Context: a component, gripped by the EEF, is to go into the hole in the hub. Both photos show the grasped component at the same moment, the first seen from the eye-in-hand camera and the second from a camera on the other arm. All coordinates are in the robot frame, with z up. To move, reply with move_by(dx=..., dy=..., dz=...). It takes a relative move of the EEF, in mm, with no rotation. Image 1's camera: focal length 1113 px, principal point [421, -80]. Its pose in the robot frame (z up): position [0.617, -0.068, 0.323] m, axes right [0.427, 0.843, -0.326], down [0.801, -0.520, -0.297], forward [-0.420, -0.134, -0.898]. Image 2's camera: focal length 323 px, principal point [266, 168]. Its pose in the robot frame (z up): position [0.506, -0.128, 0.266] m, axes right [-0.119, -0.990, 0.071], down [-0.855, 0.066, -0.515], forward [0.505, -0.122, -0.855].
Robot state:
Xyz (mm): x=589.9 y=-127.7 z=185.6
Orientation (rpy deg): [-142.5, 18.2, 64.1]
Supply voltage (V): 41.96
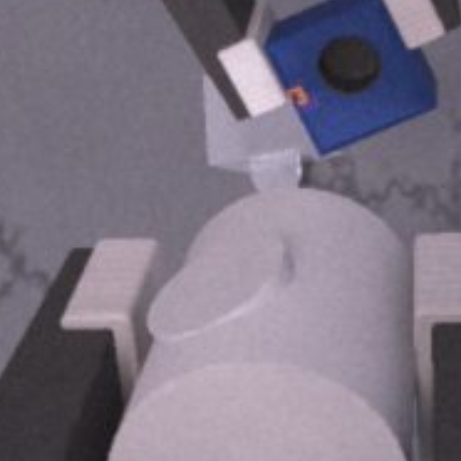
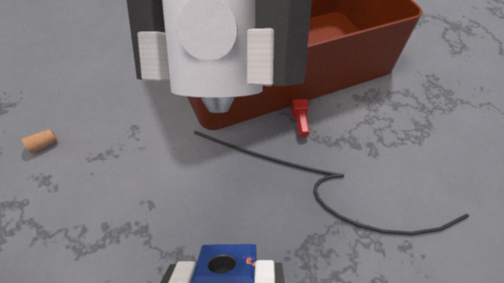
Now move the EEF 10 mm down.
move_by(dx=0.0, dy=0.0, dz=-10.0)
